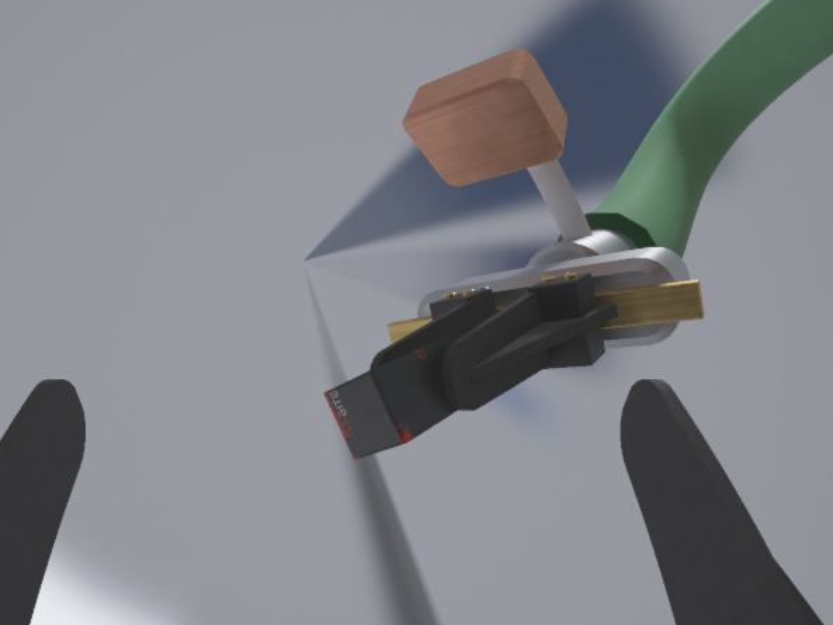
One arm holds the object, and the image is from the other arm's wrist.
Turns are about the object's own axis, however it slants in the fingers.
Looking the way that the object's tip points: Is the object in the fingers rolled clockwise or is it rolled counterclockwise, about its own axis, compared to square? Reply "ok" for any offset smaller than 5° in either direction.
Clockwise
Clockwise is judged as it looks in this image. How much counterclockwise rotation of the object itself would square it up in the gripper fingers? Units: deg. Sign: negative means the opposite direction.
-15
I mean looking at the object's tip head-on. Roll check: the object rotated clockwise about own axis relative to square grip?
No
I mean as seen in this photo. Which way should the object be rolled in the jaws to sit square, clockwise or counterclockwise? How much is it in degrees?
Clockwise, 15°
